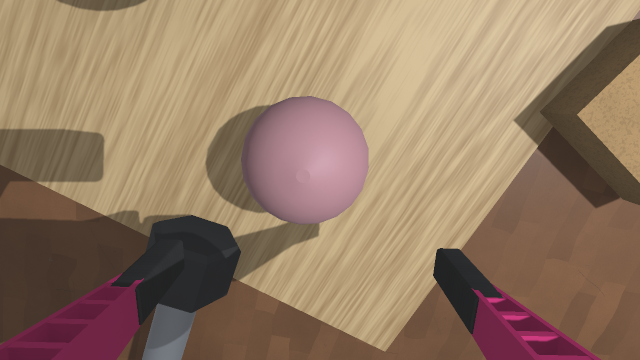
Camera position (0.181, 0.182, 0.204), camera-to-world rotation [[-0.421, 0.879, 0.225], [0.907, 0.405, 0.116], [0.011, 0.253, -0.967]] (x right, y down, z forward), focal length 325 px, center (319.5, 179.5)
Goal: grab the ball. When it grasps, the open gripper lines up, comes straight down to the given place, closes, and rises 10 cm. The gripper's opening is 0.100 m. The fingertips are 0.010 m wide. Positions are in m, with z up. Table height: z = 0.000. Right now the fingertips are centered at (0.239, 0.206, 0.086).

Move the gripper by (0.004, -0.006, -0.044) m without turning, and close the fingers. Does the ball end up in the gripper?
No

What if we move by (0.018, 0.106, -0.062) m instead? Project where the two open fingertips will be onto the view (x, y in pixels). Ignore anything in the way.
(373, 294) and (529, 298)

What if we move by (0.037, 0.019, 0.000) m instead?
(199, 342) and (430, 348)

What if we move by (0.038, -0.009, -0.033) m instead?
(169, 277) and (361, 283)

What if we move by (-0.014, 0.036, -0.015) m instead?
(286, 243) and (507, 250)

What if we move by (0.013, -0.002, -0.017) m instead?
(184, 259) and (402, 265)

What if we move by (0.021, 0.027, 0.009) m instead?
(223, 334) and (473, 341)
